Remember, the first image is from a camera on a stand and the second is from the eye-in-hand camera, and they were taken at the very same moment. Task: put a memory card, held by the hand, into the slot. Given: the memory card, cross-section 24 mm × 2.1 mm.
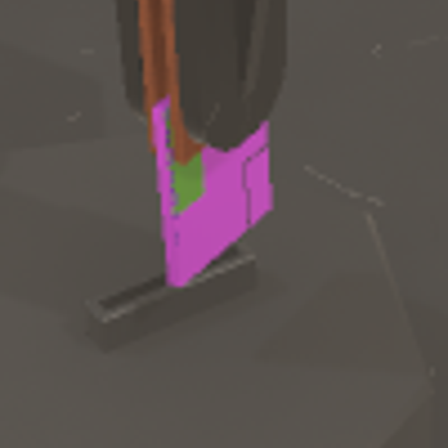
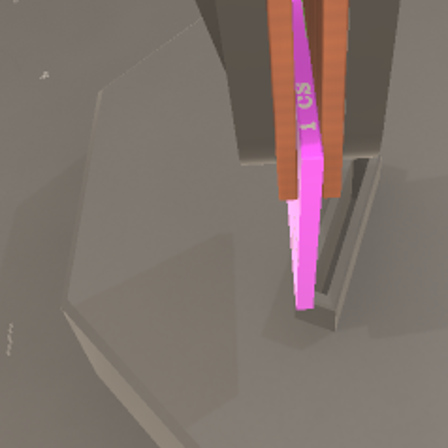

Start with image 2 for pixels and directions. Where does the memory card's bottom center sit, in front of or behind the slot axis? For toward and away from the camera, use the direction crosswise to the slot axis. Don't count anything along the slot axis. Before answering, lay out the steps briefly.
Image 2: bottom at [296, 225], slot at [341, 218]
Image 1: bottom at [221, 246], slot at [170, 277]
Let g be the gap along the axis, d the offset away from image 2's camera, and s the offset to the right in image 2
s ≈ -6.4 mm
In image 2 it looks -1.4 mm out along the axis: 0.53 g + 0.84 d + 0.05 s = -1.4
In image 1 it looks 4.2 mm out along the axis: 0.78 g - 0.43 d + 0.46 s = 4.2
Solving: g = 6.3 mm, d = -5.2 mm
=> In front
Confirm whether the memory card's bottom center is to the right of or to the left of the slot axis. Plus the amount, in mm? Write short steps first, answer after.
Bottom at [296, 225], slot at [341, 218]
Gap along the axis ≈ 6.2 mm
Pushed straight in, it lands at [297, 248]
Its miss has a component of 43.9 px to the left
Scale that way ≈ 6.87 px/mm
Offset = 43.9 / 6.87 = 6.4 mm
=> Left, 6.4 mm
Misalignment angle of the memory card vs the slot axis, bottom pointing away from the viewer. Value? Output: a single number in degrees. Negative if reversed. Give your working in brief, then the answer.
Bottom at [296, 225]
30 mm back along its center line: [301, 78]
If it were straight, that would be at [291, 75]
The difference has a component of 2.7 px toward the viewer
At about 6.69 px/mm, that's 2.7 / 6.69 = 0.4 mm
Its tail end leans asin(0.4 / 30) = 1° that way, so its bottom points away from the viewer
=> 1
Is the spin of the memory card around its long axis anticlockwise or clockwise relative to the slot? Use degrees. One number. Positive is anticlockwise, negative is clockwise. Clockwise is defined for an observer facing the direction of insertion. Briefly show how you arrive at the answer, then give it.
Across its bottom, its midline runs from [289, 225] to [304, 224]
Matched to the slot, that would run from [289, 222] to [304, 227]
So it's rolled about 22° anticlockwise
=> 22
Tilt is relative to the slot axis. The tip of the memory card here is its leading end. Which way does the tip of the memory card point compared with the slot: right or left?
Left
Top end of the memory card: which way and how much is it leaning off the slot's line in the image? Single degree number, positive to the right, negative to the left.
2°
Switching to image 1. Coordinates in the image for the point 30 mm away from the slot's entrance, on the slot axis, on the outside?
[158, 120]
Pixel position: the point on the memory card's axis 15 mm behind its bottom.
[215, 165]
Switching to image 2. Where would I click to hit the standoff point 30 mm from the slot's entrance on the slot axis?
[347, 80]
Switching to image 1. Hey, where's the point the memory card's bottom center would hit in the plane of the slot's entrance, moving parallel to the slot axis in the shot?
[223, 277]
